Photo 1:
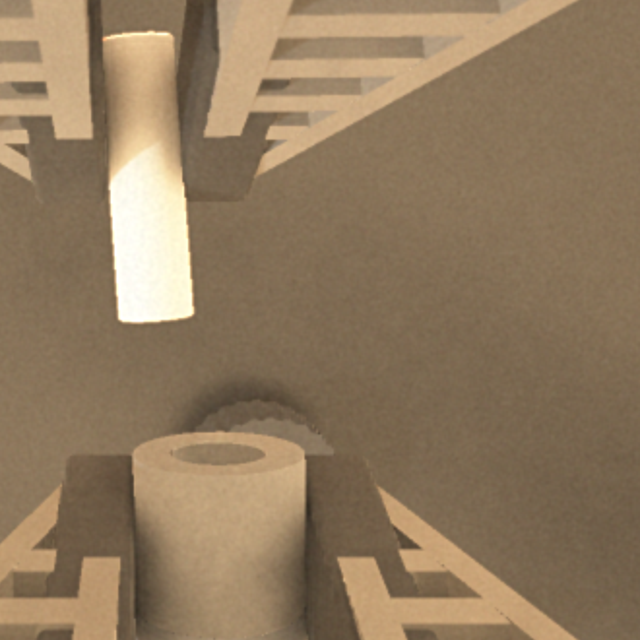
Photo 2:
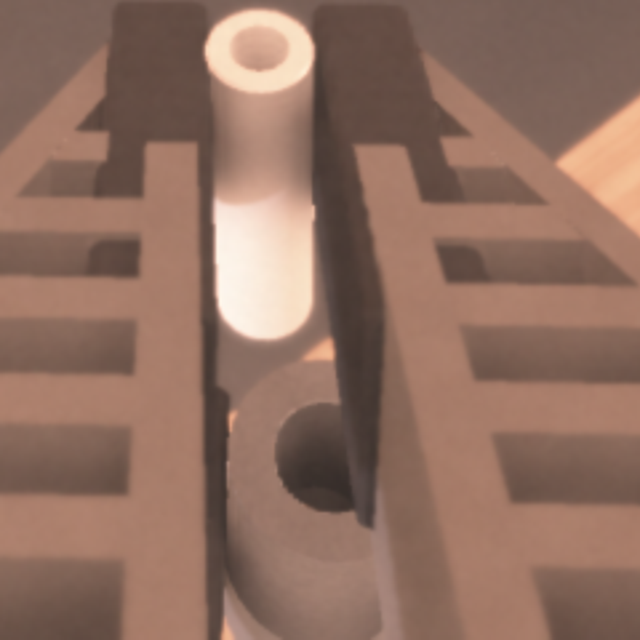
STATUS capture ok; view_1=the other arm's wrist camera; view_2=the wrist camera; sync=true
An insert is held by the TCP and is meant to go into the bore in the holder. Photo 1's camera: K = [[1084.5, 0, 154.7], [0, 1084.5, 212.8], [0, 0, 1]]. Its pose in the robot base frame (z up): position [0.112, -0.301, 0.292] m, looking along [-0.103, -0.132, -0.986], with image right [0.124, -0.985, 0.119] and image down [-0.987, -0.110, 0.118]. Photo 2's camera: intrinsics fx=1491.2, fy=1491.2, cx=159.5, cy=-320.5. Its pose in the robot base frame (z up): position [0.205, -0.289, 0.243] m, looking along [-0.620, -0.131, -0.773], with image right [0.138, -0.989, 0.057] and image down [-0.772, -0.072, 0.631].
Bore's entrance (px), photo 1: [218, 452]
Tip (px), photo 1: [156, 316]
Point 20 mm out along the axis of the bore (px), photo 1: [216, 255]
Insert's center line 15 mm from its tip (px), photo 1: [146, 176]
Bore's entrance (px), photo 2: [330, 454]
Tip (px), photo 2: [264, 296]
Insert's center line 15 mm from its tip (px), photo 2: [262, 179]
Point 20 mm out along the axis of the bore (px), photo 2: [348, 317]
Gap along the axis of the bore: 13 mm
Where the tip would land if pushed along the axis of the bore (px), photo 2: [258, 384]
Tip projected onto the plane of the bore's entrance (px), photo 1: [158, 438]

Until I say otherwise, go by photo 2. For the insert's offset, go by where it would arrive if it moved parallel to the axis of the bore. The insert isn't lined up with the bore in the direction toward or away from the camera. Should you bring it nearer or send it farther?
Nearer

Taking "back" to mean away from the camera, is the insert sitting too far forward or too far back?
too far back

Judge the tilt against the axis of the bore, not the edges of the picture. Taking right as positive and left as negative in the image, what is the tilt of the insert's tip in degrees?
3.4°

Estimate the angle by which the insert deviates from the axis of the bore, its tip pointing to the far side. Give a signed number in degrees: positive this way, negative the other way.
-0.3

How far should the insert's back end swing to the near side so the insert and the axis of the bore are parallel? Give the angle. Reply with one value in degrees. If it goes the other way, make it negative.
0.3

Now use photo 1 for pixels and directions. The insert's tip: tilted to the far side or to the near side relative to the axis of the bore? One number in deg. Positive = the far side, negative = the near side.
-0.6
